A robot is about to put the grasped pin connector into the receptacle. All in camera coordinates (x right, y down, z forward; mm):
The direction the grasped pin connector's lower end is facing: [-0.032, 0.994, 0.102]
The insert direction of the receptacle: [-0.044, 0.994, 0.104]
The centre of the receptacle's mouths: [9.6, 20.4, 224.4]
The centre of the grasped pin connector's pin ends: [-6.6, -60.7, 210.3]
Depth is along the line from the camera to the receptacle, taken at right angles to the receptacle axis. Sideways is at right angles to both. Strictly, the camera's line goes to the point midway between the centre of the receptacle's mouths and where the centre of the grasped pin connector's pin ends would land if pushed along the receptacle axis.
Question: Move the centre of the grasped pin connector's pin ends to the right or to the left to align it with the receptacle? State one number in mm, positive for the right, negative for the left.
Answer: 19.8
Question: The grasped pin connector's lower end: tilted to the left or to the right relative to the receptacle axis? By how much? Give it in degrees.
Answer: right, 1°
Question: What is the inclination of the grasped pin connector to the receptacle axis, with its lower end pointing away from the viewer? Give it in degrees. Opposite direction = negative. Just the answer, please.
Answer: 0
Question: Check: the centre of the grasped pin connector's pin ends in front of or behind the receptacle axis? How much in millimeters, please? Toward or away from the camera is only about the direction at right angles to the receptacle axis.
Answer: in front, 5.8 mm
